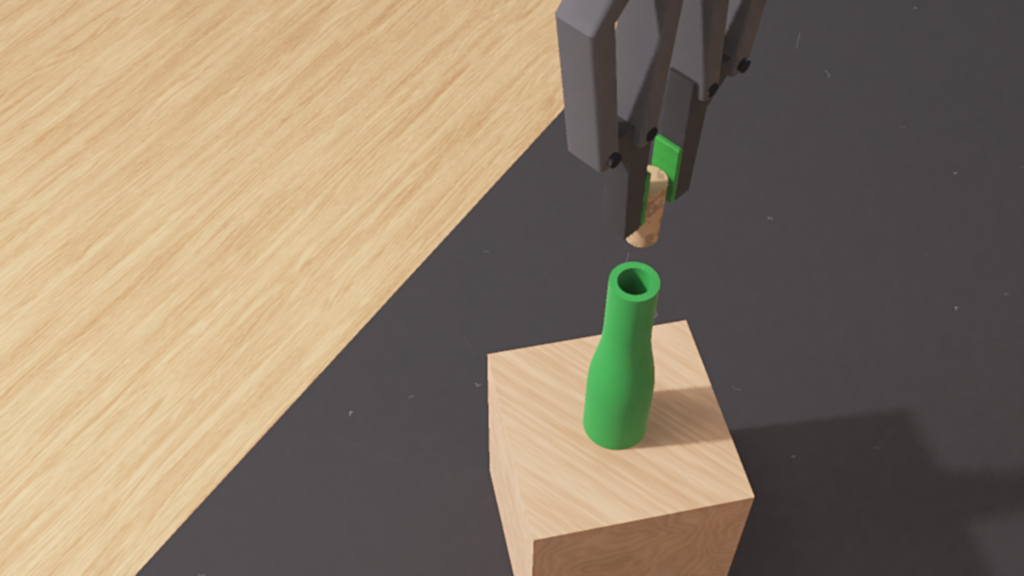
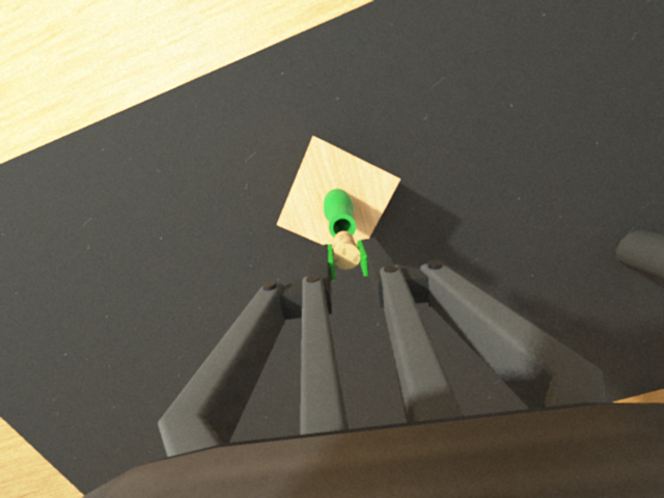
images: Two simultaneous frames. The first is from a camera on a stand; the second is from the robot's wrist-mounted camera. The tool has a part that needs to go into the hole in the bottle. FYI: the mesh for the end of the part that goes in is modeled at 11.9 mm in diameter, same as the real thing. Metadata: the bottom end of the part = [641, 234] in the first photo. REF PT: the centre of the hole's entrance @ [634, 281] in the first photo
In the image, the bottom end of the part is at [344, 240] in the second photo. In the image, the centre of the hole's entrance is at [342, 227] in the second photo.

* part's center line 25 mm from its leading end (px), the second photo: [346, 256]
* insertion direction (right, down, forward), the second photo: [-0.02, -0.34, 0.94]
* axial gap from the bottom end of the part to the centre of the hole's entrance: 0.025 m
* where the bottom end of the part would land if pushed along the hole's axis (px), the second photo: [341, 228]
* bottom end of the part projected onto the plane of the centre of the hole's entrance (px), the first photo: [634, 283]
